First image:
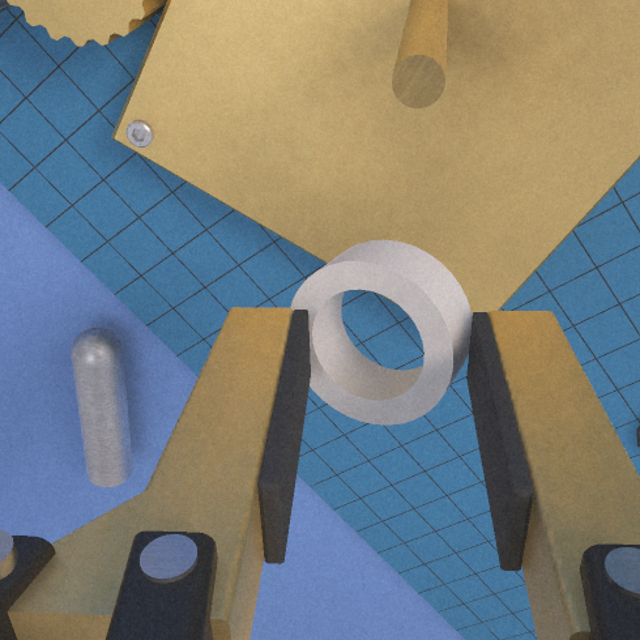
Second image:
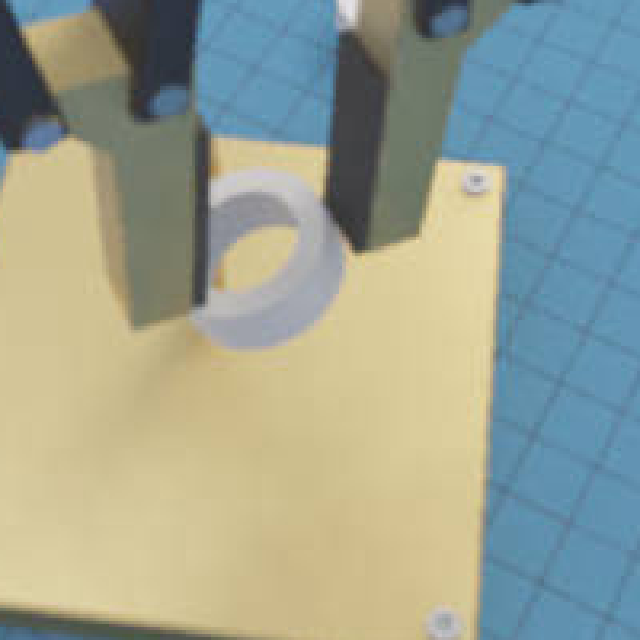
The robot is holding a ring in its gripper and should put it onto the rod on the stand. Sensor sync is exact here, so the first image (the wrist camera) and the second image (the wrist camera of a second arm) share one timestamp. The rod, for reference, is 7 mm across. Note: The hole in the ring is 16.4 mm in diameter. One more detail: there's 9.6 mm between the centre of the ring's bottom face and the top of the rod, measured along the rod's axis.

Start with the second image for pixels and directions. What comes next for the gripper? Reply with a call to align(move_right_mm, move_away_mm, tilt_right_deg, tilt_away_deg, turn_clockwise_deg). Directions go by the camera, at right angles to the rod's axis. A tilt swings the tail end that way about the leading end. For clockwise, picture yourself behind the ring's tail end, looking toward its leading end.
align(-9.6, 29.8, 20, -2, 0)

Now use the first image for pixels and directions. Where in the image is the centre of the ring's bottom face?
(392, 319)

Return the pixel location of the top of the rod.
(418, 82)

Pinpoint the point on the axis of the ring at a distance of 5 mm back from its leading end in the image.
(379, 333)

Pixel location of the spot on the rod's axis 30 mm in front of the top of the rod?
(405, 173)

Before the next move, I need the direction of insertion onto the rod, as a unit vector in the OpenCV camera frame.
[0.13, -0.57, 0.81]

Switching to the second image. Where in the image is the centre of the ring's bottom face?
(265, 276)

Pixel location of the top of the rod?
(197, 149)

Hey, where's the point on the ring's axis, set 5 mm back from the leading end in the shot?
(253, 257)

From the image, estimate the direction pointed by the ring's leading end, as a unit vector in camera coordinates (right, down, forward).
[0.33, 0.61, 0.72]

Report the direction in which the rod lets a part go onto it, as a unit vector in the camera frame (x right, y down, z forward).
[-0.01, 0.63, 0.78]

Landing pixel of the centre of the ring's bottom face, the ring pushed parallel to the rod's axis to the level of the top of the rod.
(266, 310)

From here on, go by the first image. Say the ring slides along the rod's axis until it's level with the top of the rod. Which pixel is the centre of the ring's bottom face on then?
(396, 285)
